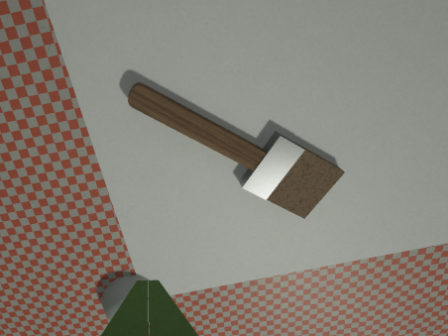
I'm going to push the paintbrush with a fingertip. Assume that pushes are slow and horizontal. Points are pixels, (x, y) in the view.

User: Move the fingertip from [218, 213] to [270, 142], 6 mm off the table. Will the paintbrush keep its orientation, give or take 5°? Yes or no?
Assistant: No
